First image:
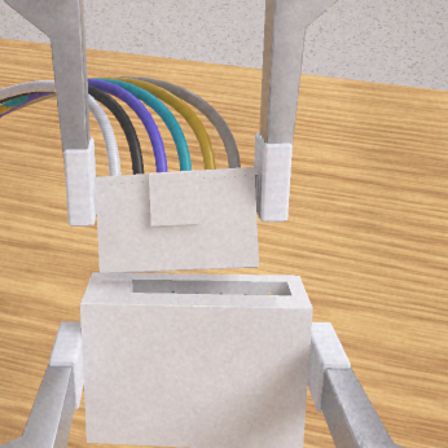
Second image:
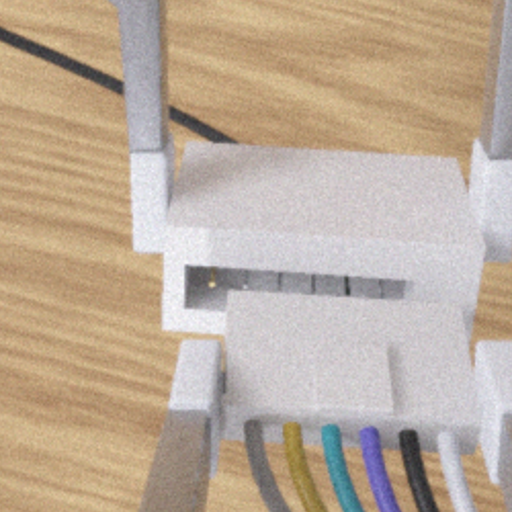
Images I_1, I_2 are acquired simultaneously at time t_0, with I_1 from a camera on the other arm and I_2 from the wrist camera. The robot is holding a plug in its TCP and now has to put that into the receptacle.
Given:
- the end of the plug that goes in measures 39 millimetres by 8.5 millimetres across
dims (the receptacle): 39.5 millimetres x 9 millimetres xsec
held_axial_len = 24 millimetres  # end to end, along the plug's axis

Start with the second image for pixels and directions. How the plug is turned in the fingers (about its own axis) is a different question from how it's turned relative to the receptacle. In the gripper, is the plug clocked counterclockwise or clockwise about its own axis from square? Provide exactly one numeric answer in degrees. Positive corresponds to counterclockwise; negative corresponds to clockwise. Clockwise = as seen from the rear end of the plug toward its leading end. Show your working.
Across its leading end, its midline runs from (226, 305) to (454, 319)
Square in the fingers, that would run from (226, 314) to (456, 310)
So it's rolled about 7° clockwise
=> -7

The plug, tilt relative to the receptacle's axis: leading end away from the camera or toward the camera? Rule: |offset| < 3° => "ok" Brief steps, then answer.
If it were straight, the plug would be seen about 31° from end-on
It's seen about 49° from end-on
Its rear end leans 49 - 31 = 18° away from the camera, so its leading end points toward the camera
=> Toward

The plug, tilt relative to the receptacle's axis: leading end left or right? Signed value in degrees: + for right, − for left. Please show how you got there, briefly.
Leading end at (340, 312)
20 mm back along its center line: (348, 408)
If it were straight, that would be at (344, 378)
The difference has a component of 3.1 px right
At about 6.48 px/mm, that's 3.1 / 6.48 = 0.5 mm
Its rear end leans asin(0.5 / 20) = 1° that way, so its leading end points left
=> -1

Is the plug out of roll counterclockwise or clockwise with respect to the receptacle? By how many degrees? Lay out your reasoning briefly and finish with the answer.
Across its leading end, its midline runs from (226, 305) to (454, 319)
Matched to the receptacle, that would run from (226, 308) to (455, 316)
So it's rolled about 2° clockwise
=> 2° clockwise

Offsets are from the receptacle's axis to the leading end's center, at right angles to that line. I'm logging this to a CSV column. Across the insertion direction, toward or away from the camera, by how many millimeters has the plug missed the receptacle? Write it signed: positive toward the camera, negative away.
-1.0

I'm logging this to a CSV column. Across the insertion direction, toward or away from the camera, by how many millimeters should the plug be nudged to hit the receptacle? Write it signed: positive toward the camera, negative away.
1.0

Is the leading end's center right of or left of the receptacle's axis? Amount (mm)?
7.5 mm right

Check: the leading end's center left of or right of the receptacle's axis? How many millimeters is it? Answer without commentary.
7.5 mm right
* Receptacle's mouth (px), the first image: (209, 287)
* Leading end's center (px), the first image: (178, 269)
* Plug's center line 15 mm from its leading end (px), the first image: (176, 210)
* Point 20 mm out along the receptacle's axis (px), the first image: (210, 210)
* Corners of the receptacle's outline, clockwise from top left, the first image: (132, 279), (287, 281), (292, 295), (129, 292)
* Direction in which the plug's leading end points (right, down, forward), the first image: [0.05, 1.00, 0.01]
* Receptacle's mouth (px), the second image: (296, 295)
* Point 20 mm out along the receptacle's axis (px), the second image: (295, 357)
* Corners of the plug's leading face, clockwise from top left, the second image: (228, 288), (459, 302), (449, 335), (225, 321)
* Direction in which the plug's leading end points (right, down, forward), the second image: [0.04, -0.69, 0.72]
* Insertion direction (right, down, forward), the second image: [0.09, -0.44, 0.89]
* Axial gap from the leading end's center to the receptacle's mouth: 4.5 mm
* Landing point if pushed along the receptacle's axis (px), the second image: (339, 299)
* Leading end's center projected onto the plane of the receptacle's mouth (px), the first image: (178, 286)
